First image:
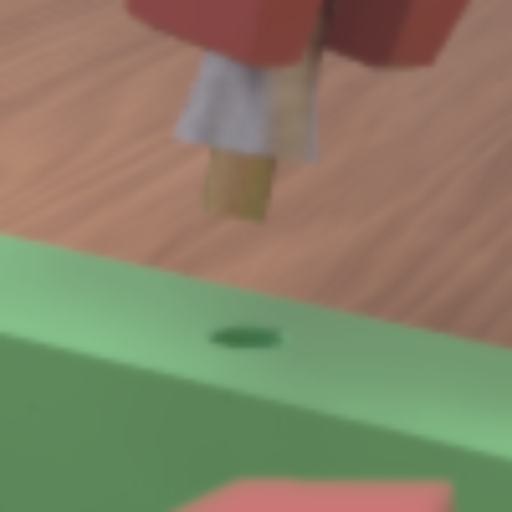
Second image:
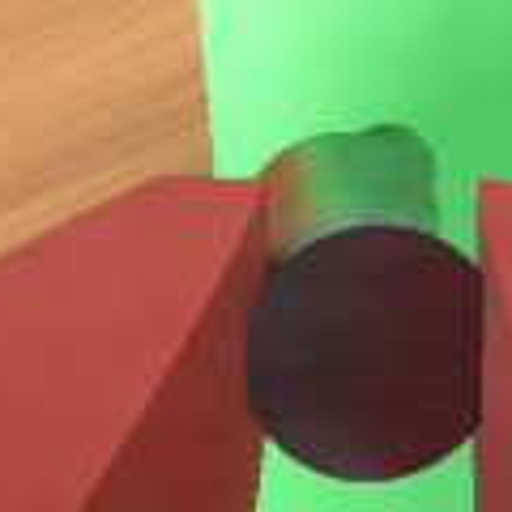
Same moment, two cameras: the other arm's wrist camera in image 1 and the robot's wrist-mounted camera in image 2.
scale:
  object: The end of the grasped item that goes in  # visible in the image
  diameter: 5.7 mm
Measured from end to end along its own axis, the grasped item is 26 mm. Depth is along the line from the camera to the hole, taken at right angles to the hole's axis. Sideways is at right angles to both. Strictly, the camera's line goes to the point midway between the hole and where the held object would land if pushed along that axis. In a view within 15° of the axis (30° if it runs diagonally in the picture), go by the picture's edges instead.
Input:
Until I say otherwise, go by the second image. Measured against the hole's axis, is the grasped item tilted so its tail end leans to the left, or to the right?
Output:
Right

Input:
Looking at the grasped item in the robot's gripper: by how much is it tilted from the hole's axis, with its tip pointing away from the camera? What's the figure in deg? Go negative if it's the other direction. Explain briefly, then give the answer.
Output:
Tip at [331, 208]
20 mm back along its center line: [362, 312]
If it were straight, that would be at [263, 321]
The difference has a component of 52.3 px nearer to the camera
At about 18.47 px/mm, that's 52.3 / 18.47 = 2.8 mm
Its tail end leans asin(2.8 / 20) = 8° that way, so its tip points further from the camera
=> 8

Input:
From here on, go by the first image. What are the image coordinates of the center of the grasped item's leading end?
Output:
[232, 216]

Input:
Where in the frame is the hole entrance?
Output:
[247, 337]

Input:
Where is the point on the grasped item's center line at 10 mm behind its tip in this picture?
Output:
[254, 101]

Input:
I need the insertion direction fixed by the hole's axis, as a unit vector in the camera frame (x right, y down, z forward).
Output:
[-0.07, 0.98, 0.19]

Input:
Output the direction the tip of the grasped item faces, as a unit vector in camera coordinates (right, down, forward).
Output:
[-0.19, 0.98, -0.04]

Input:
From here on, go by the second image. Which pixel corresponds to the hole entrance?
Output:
[389, 168]

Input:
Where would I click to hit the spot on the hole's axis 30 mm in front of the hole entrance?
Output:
[309, 319]

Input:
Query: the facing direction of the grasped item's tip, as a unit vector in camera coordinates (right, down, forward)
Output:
[-0.16, -0.10, 0.98]

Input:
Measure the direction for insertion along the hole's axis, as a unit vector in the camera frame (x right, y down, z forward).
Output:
[0.10, -0.13, 0.99]

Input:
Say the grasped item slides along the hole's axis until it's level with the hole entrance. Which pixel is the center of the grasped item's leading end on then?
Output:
[358, 164]

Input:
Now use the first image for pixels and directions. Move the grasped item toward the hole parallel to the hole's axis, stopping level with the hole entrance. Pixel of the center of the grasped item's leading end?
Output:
[227, 341]

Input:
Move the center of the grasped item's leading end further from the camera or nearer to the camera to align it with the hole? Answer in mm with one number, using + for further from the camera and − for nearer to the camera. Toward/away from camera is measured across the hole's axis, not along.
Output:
1.5

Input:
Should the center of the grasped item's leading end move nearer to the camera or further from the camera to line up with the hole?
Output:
Further

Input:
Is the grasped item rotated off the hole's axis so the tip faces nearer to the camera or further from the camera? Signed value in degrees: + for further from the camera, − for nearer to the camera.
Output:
-12

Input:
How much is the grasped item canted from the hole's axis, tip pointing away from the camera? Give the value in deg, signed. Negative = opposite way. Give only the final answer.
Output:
-12
